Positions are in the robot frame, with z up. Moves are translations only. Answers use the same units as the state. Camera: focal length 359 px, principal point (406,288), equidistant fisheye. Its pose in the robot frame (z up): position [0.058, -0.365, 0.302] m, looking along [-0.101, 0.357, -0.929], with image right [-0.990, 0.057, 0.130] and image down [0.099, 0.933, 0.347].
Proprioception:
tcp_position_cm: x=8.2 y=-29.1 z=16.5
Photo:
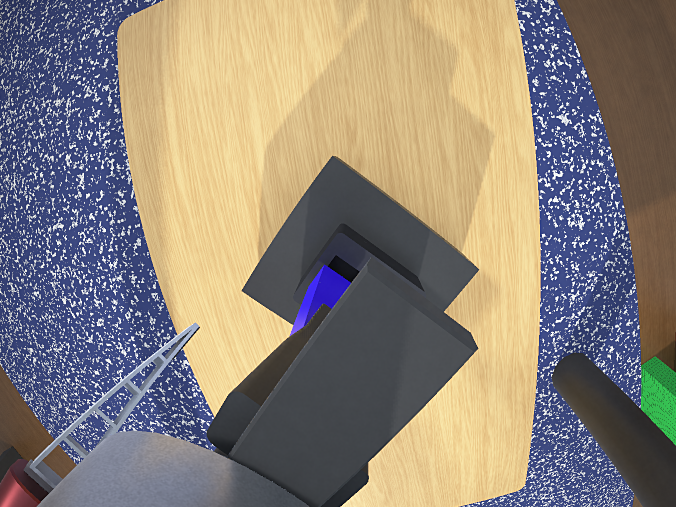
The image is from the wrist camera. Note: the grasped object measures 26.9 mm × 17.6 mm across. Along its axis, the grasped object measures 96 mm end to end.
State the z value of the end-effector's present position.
16.5
